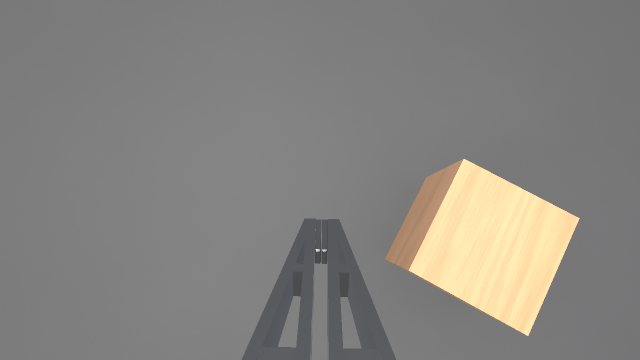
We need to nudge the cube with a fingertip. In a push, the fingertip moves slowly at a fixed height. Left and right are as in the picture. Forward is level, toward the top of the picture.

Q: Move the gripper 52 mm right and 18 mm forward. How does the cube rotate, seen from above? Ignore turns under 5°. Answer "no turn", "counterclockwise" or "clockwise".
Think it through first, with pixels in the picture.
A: The push goes from (321, 225) to (473, 174).
In the picture, it goes mostly right.
The center of mass is at (467, 241).
The push's line passes above the center of mass.
Pushing right, above the center of mass, turns it clockwise.
Answer: clockwise
